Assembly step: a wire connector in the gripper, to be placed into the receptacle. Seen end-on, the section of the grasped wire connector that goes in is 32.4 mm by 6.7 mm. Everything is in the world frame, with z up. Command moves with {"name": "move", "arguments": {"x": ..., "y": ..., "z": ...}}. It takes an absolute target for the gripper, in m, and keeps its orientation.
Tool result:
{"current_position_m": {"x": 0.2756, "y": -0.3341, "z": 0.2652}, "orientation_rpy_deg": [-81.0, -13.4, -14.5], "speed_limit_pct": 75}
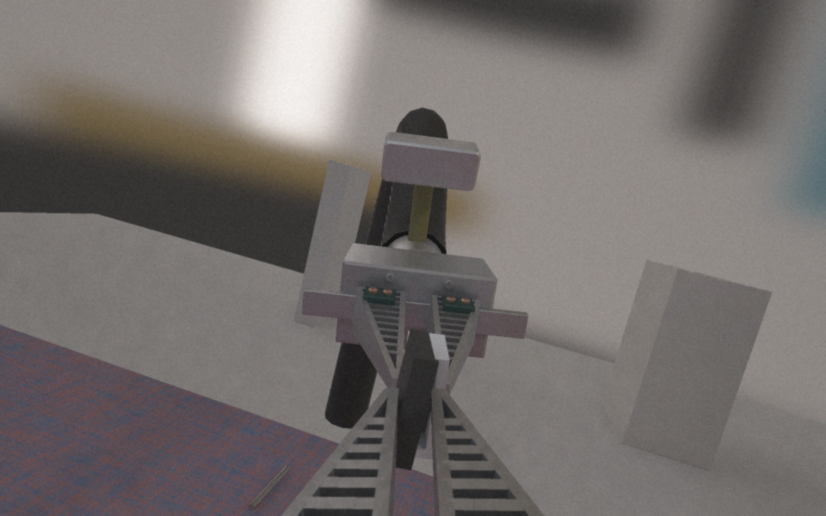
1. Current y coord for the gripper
-0.3341 m
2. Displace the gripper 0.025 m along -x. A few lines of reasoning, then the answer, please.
Now at {"x": 0.2756, "y": -0.3341, "z": 0.2652}
Move by {"x": -0.0250, "y": 0.0000, "z": 0.0000}
x: 0.2756 - 0.0250 = 0.2506
y: -0.3341 + 0.0000 = -0.3341
z: 0.2652 + 0.0000 = 0.2652
So: {"name": "move", "arguments": {"x": 0.2506, "y": -0.3341, "z": 0.2652}}
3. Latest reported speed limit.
75%
